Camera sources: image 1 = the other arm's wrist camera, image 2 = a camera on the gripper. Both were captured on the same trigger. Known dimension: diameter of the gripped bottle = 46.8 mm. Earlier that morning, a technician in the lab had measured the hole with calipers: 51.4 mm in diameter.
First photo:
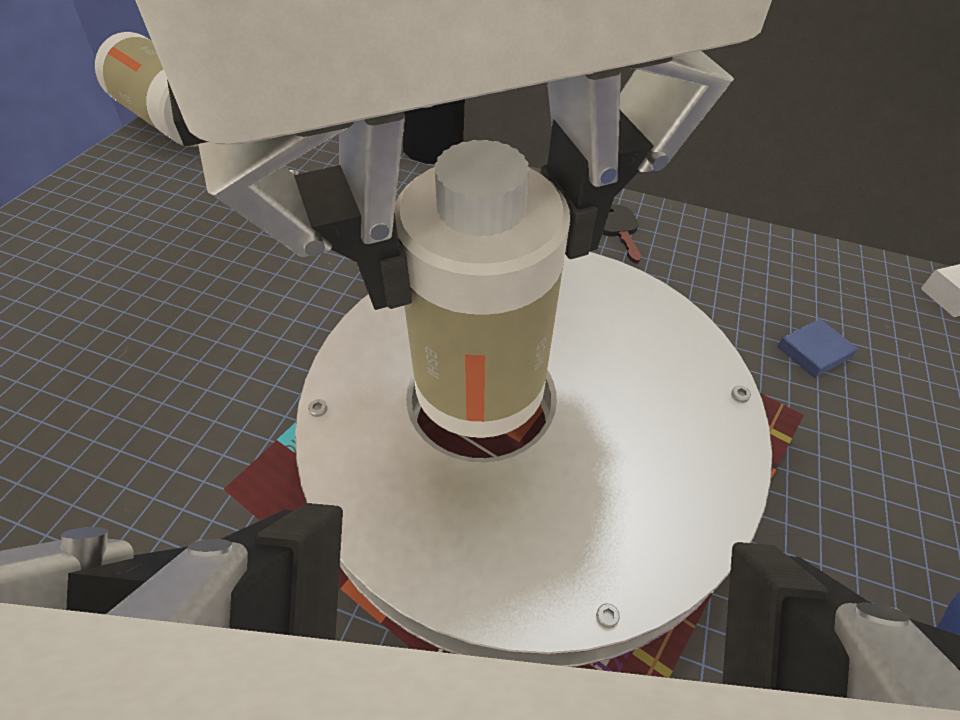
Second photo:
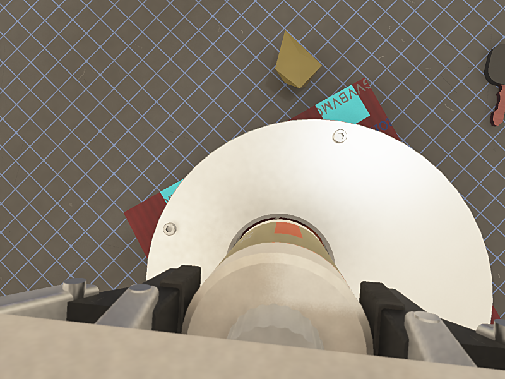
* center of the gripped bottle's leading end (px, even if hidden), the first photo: x=479, y=384
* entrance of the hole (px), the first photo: x=481, y=395
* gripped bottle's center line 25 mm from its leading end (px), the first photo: x=480, y=341
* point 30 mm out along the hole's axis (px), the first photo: x=481, y=344
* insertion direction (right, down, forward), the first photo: [0.00, 0.60, 0.80]
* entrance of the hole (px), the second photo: x=279, y=268
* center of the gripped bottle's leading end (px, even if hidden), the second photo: x=279, y=266
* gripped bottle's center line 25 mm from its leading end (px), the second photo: x=278, y=282
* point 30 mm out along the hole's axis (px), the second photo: x=277, y=287
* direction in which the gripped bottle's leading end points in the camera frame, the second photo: [0.10, -0.01, 0.99]
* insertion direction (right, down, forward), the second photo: [0.11, -0.01, 0.99]
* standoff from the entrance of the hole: 4 mm
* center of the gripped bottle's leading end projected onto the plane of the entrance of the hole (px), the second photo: x=279, y=264
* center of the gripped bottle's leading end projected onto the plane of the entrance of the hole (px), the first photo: x=479, y=390
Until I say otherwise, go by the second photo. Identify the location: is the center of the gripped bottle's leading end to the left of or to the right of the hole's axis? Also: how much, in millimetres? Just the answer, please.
0 mm
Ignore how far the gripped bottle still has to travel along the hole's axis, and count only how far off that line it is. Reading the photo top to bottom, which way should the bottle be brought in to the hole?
Toward the bottom
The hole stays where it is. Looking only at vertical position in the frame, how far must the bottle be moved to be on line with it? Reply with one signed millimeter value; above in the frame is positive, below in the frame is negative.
-2 mm
